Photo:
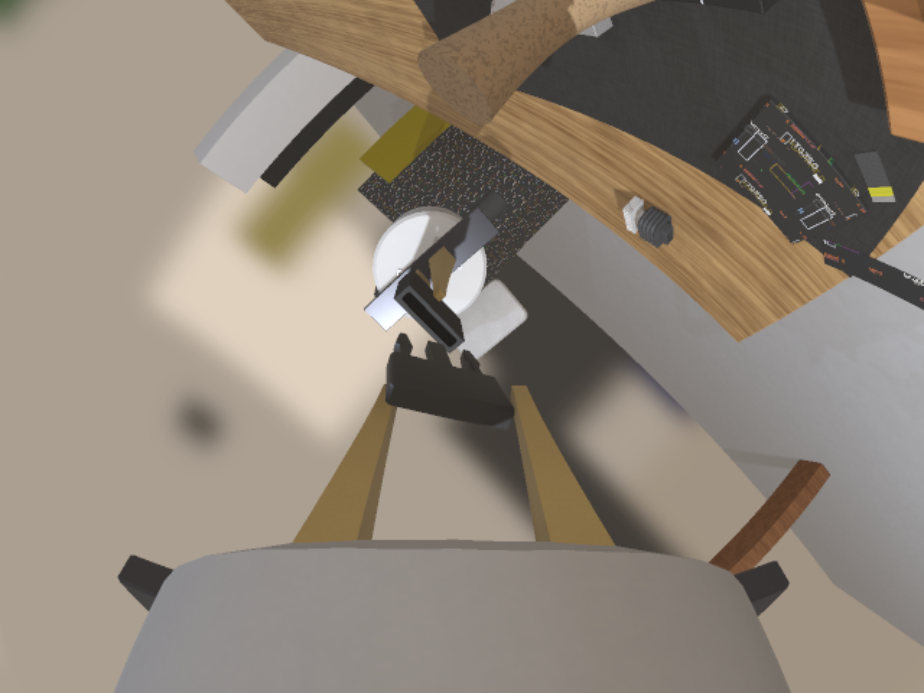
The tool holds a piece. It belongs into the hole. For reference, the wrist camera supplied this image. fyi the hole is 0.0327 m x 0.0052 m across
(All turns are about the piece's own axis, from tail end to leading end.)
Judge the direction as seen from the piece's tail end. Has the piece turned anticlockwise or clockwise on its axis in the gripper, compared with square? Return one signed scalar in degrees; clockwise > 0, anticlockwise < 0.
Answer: 18
